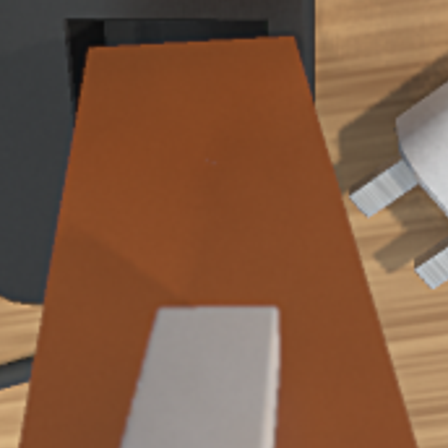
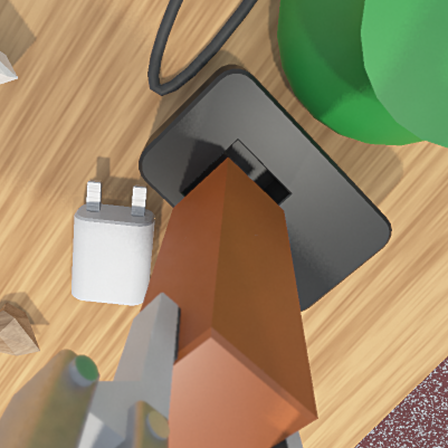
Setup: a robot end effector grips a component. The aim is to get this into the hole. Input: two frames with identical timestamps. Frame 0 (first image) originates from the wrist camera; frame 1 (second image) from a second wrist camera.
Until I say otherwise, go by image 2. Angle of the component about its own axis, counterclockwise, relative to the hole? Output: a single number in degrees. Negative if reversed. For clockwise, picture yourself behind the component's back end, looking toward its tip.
+1

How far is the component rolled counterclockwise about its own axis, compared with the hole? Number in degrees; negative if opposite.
+1

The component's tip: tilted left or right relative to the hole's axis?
Right

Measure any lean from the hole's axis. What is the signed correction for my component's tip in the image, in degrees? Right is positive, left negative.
-6°

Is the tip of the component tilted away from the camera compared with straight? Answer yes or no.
no

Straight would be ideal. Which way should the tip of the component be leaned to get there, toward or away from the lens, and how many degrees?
Away from the lens, 5°

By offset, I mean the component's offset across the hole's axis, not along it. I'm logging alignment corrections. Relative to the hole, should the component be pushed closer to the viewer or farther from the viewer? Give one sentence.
It should be pushed closer to the viewer.
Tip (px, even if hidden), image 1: (198, 131)
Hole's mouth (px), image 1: (170, 112)
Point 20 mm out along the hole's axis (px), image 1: (155, 162)
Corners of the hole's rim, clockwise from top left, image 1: (66, 21), (264, 22), (267, 196), (83, 195)
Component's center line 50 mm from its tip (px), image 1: (207, 288)
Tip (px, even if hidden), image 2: (228, 208)
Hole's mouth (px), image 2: (236, 193)
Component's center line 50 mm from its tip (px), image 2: (222, 273)
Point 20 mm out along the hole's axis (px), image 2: (239, 209)
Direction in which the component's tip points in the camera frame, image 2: [0.10, -0.38, 0.92]
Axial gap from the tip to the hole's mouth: 8 mm
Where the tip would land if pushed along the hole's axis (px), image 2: (227, 201)
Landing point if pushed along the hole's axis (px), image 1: (202, 112)

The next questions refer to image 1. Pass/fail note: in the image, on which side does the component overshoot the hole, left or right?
Right

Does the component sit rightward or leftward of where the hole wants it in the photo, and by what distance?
Rightward, 5 mm
